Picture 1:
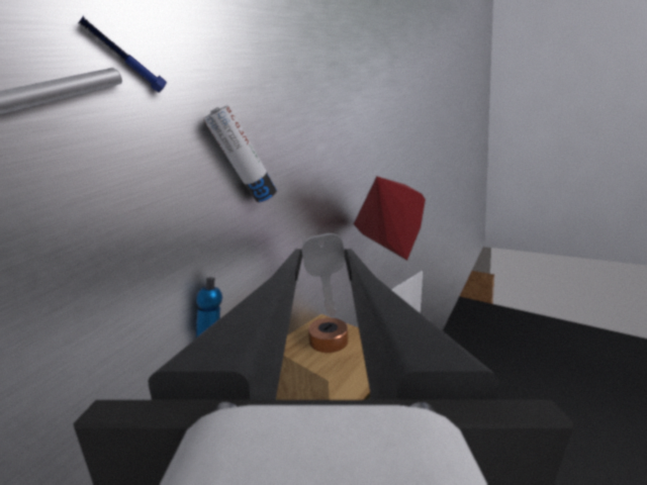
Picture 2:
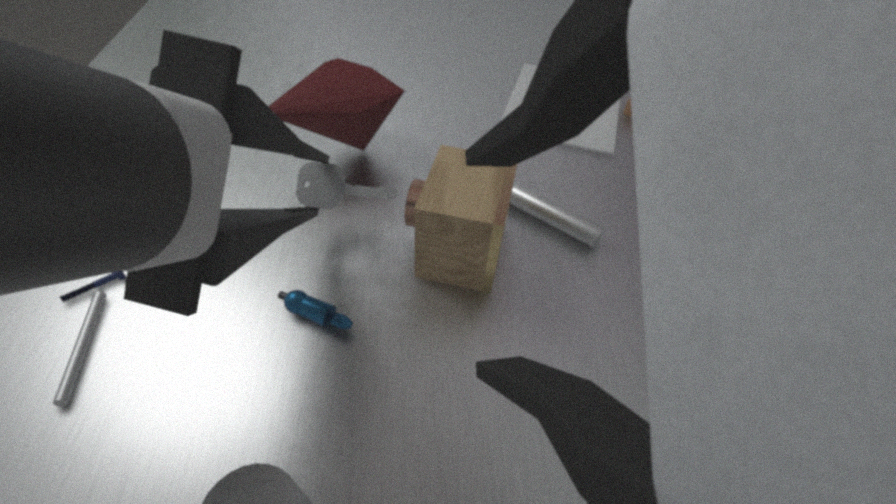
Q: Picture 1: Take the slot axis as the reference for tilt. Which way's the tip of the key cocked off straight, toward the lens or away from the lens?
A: Away

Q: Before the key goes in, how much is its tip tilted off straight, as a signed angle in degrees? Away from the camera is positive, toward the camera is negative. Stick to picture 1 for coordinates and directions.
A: +6°

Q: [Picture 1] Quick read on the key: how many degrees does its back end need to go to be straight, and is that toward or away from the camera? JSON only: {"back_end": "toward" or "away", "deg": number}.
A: {"back_end": "away", "deg": 6}

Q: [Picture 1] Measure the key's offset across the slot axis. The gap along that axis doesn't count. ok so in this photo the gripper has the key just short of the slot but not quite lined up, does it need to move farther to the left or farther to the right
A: farther to the left

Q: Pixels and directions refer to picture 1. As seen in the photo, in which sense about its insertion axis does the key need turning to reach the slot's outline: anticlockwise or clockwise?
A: anticlockwise

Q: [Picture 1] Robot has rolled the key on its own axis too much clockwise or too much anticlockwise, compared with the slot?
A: clockwise

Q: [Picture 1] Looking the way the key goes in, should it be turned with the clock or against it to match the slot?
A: Against it

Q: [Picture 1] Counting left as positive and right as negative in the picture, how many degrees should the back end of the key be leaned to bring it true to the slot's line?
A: -5°

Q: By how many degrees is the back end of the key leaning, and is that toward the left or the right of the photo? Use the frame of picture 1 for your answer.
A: 5°, toward the left.

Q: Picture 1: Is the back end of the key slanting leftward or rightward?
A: It slants leftward.
